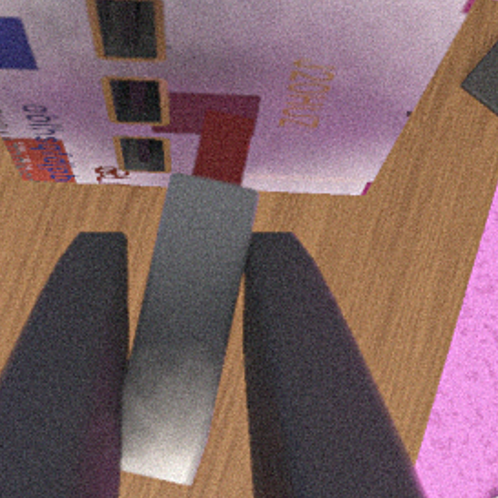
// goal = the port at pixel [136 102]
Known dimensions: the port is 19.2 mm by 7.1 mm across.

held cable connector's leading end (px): (229, 129)
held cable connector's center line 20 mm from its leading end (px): (198, 270)
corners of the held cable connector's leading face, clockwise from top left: (206, 108), (255, 118), (249, 147), (205, 138)
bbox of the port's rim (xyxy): [108, 78, 162, 123]
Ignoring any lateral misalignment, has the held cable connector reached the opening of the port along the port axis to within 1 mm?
no
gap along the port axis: 7 mm
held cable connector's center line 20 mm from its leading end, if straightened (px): (223, 271)
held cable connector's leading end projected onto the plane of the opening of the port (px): (230, 81)
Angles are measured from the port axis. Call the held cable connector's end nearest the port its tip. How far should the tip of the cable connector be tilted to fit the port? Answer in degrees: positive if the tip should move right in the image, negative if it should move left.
-10°
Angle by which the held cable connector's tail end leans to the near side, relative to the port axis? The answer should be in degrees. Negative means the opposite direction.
-6
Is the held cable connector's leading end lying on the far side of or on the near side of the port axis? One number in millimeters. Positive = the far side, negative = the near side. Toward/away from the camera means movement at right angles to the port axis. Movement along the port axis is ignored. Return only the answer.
-11
